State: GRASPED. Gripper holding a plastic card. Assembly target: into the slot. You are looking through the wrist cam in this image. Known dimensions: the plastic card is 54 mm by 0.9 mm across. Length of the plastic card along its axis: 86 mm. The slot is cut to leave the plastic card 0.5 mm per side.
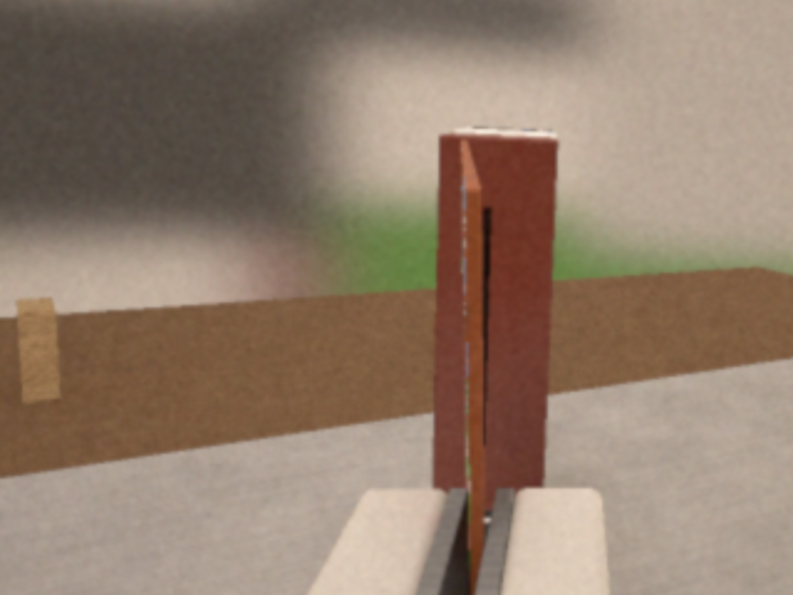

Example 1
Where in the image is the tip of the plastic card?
(466, 314)
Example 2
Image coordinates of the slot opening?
(483, 344)
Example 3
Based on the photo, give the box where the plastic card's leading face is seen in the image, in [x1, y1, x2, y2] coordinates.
[460, 149, 471, 468]
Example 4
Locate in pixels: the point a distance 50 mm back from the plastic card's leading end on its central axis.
(470, 423)
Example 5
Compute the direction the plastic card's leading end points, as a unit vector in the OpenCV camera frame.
[-0.16, -0.17, 0.97]
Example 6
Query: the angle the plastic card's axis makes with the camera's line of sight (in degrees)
13 degrees
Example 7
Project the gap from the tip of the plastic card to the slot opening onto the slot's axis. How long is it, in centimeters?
Unclear when looking along the axis: about 2.10 to 4.00 cm. A side view would settle it.
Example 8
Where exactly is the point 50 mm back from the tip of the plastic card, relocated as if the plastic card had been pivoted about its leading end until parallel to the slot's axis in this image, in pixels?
(427, 421)
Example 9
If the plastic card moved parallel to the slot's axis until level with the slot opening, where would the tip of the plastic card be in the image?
(480, 274)
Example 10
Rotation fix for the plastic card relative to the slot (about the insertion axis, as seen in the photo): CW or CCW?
CW
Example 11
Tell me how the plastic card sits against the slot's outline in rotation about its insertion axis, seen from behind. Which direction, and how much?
Counterclockwise, 2 degrees
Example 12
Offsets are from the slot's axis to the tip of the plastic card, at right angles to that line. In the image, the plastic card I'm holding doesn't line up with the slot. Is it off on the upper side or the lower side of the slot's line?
upper
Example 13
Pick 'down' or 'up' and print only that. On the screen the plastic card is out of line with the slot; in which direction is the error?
up
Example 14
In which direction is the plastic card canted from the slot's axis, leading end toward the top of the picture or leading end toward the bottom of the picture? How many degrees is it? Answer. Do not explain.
Up, 1 degree
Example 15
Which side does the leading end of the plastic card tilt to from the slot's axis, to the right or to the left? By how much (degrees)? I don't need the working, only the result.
Left, 5 degrees
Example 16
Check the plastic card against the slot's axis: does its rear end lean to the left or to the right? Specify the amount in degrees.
Right, 5 degrees
